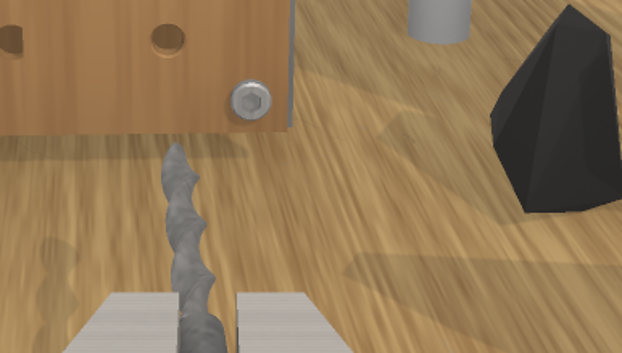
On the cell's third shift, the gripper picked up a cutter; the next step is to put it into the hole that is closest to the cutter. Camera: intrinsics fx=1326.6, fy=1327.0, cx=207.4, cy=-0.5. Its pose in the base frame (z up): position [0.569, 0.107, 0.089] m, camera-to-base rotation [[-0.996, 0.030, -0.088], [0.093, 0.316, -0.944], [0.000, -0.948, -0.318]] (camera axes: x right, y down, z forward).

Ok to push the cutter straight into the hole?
Not yet. Swing the cutter's tail end 2.5 deg left, pivoting on its leading end. Shift the cutter 1 mm left. Then slide it straight in.
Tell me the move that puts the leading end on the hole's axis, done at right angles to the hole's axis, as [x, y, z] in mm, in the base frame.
[1.1, -0.1, 0.0]
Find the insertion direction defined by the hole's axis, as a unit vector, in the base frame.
[-0.06, -1.00, 0.00]
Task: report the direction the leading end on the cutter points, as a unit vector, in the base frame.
[-0.02, -1.00, 0.00]
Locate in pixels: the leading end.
[178, 159]
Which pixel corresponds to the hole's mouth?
[167, 41]
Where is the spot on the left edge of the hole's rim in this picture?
[151, 41]
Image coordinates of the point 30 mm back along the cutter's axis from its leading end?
[195, 296]
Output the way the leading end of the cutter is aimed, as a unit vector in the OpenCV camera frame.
[-0.08, -0.32, 0.94]
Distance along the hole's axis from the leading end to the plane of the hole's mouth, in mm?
40 mm
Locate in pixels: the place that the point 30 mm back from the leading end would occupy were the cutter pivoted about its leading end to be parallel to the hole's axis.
[181, 296]
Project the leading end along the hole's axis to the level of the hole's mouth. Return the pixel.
[174, 40]
